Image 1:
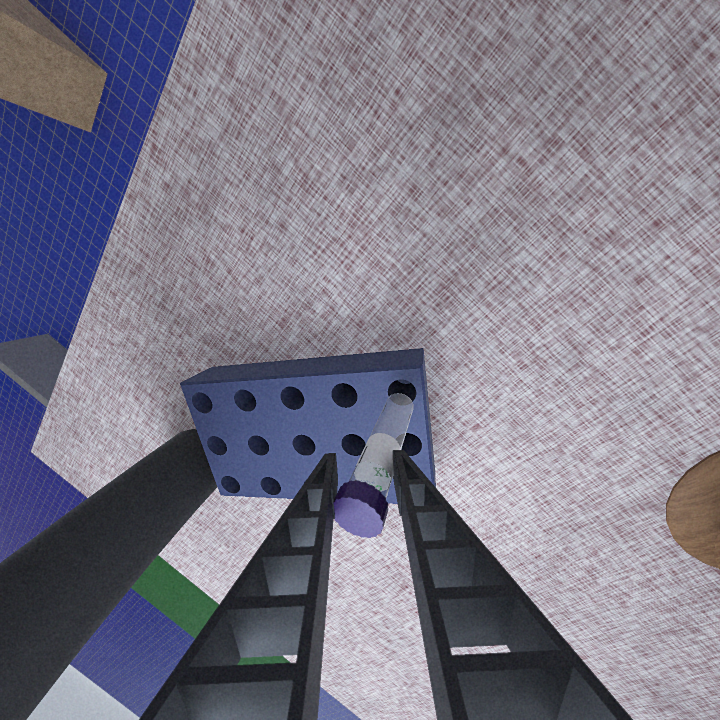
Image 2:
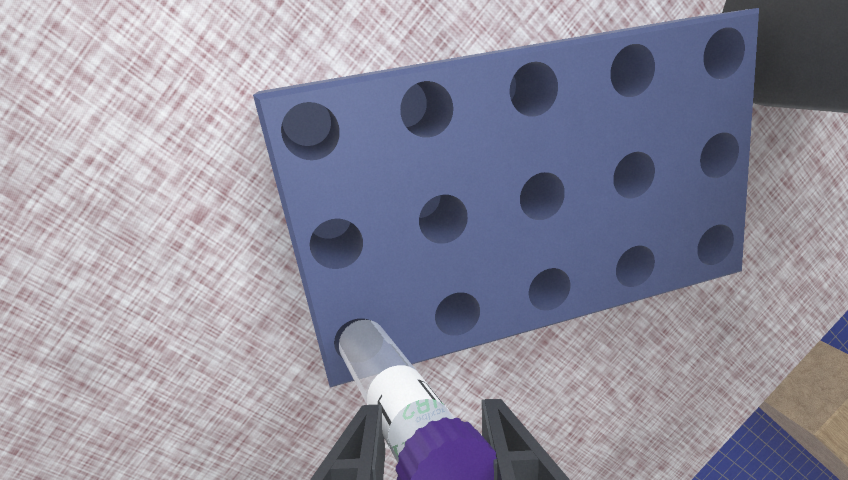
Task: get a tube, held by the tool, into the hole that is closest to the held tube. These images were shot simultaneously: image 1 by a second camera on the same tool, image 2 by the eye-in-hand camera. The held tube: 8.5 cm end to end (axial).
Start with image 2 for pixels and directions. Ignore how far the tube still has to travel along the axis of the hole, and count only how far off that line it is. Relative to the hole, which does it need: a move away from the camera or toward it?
away

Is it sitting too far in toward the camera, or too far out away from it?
Too far in toward the camera

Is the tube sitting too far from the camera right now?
No

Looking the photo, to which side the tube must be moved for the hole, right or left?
Left

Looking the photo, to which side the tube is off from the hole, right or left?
Right

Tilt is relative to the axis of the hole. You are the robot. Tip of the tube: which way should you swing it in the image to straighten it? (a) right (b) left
a

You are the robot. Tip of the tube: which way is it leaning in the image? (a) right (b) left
b

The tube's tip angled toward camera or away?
away

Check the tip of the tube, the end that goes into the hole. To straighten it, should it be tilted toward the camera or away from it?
Toward the camera

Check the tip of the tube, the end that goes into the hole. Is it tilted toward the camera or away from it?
Away from it
